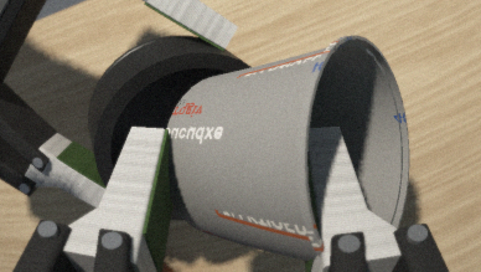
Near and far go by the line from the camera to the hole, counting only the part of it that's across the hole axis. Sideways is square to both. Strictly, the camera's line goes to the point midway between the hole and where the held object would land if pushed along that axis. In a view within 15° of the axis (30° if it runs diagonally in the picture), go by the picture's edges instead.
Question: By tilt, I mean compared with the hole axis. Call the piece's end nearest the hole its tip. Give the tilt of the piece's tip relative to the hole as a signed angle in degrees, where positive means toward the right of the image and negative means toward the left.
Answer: -34°
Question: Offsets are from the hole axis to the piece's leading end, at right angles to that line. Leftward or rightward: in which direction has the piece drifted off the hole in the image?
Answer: Rightward
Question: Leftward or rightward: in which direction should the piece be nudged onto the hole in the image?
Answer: Leftward
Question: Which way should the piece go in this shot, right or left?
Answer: It should go left.
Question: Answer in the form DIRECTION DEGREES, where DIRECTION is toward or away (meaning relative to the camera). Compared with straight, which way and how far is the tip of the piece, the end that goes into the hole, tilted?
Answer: away 4
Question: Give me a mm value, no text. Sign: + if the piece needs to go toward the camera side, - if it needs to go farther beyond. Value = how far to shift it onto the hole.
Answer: -2.5
